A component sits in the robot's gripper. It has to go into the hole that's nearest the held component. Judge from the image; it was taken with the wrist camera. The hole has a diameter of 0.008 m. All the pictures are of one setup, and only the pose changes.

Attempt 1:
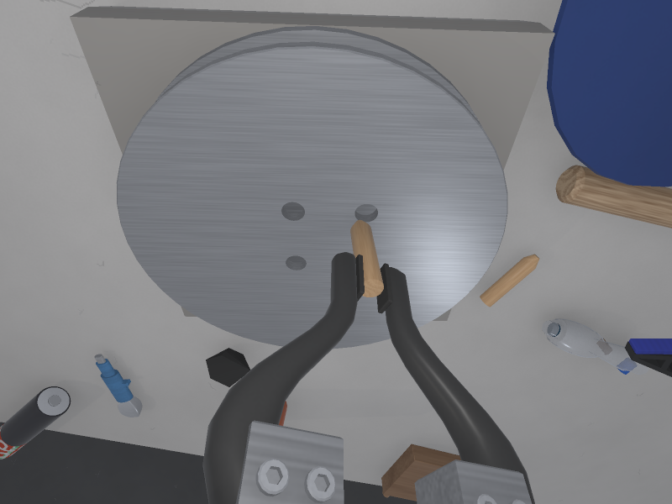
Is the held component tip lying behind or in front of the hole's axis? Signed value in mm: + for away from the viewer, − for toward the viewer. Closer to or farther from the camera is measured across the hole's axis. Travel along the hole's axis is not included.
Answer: 4.0

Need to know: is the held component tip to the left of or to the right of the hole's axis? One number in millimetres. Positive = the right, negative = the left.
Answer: -2.6

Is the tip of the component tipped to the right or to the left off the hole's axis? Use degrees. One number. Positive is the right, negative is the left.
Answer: -4

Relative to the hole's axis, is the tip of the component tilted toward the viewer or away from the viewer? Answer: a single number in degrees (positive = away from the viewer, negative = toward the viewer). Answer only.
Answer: 4
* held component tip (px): [359, 223]
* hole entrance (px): [366, 213]
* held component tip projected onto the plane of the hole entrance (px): [359, 222]
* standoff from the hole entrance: 0.3 mm

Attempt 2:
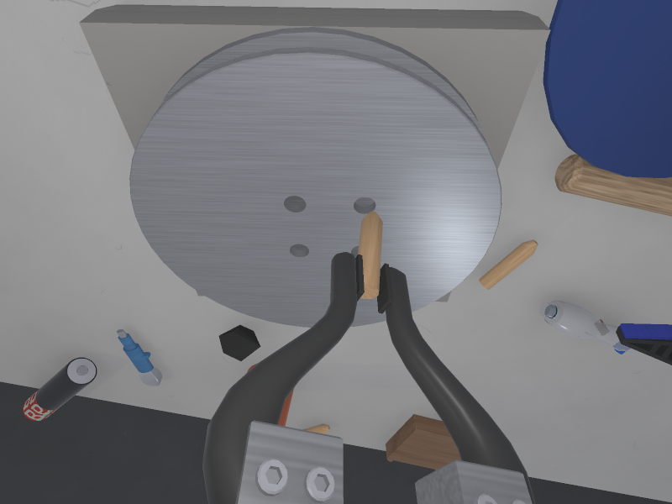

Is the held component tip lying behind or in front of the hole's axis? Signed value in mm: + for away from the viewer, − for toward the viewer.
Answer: -2.0

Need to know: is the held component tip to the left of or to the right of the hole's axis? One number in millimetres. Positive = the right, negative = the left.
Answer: 2.7

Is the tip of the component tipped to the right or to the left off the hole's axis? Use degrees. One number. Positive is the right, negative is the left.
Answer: 5

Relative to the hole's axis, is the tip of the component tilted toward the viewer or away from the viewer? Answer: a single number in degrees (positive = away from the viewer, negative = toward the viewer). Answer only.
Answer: 0
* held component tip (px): [372, 214]
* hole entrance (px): [364, 205]
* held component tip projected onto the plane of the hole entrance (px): [372, 201]
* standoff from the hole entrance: 7.0 mm
